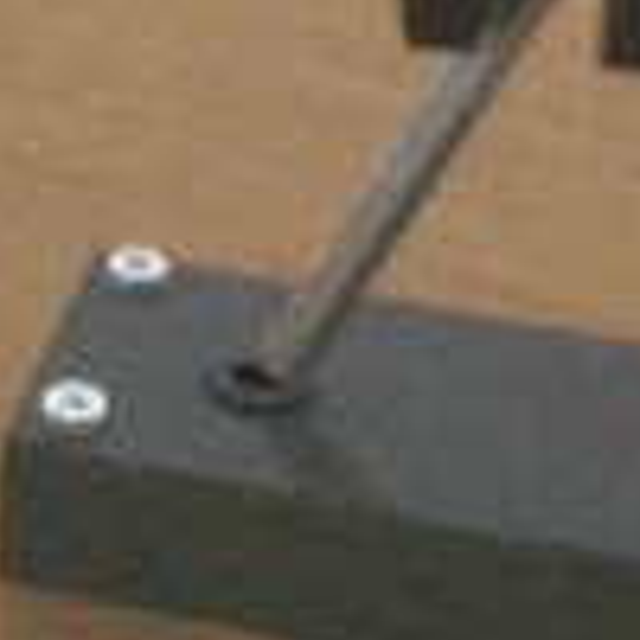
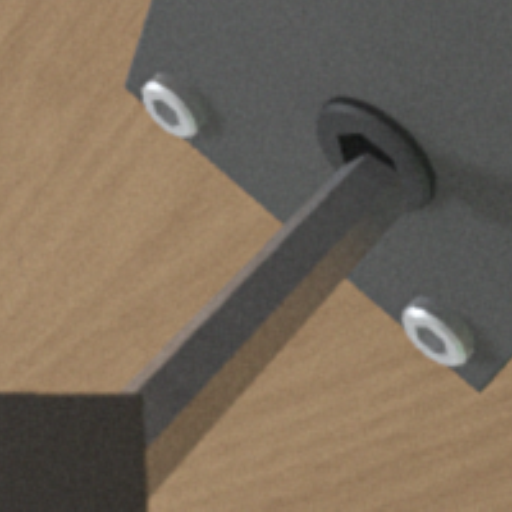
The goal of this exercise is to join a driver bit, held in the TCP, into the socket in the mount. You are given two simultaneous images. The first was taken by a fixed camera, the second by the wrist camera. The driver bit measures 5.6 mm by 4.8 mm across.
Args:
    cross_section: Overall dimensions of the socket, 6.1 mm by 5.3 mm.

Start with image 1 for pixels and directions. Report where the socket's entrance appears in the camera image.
[259, 376]
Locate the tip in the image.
[279, 367]
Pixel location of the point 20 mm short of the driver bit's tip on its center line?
[386, 204]
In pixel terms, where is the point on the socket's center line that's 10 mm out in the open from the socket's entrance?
[269, 281]
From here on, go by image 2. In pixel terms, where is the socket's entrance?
[368, 161]
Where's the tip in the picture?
[375, 186]
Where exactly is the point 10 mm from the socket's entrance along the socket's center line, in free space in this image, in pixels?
[289, 251]
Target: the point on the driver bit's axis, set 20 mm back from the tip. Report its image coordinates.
[247, 323]
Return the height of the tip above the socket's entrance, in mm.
2 mm
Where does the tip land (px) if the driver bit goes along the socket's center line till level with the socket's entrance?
[393, 165]
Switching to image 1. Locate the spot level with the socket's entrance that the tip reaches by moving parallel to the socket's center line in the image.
[277, 389]
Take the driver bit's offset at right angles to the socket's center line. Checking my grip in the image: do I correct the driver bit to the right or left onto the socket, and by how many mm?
Left, 2 mm
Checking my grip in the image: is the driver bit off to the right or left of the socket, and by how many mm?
Right, 2 mm
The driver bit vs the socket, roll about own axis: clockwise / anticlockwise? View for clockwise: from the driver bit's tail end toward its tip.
Anticlockwise
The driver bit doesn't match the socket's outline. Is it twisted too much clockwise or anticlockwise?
anticlockwise
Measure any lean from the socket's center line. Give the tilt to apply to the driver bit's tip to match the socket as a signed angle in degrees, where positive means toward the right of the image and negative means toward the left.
+23°
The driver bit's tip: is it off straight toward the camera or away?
Away, by 3°.
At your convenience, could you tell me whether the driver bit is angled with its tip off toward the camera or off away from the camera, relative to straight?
Away
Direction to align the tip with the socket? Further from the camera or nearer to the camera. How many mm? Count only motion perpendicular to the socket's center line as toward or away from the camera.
Further, 2 mm
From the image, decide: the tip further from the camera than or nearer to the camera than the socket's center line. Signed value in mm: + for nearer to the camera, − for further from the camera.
2
